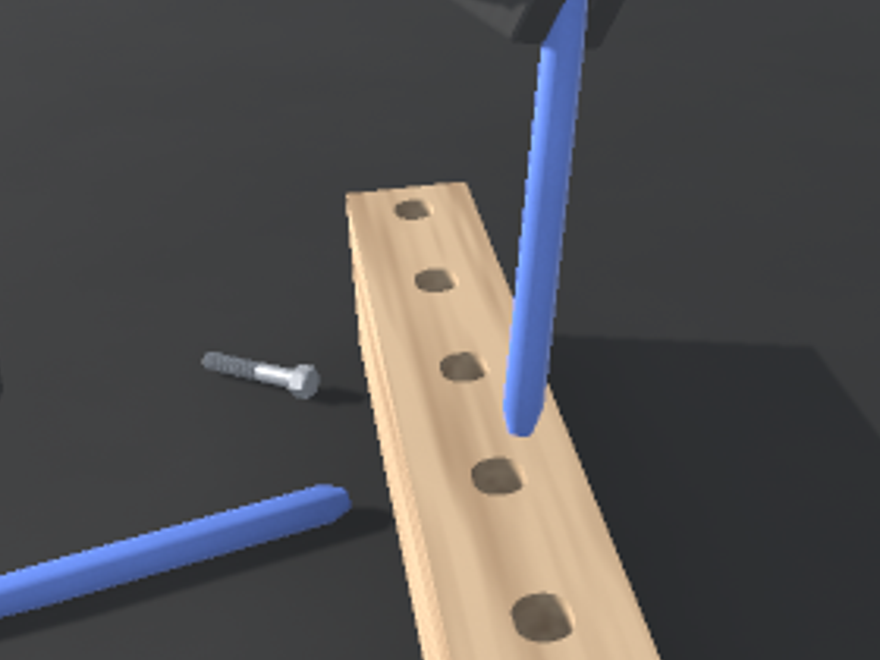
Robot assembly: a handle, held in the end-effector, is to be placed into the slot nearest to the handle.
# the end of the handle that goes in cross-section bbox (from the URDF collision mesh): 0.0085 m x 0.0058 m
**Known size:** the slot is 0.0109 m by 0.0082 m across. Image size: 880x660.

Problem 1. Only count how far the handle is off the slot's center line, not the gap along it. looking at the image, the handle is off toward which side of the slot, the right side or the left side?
the right side
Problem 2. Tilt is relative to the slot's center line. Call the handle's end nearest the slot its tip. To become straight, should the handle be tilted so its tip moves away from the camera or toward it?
It should be tilted so its tip moves away from the camera.
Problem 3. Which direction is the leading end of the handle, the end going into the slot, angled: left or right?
left
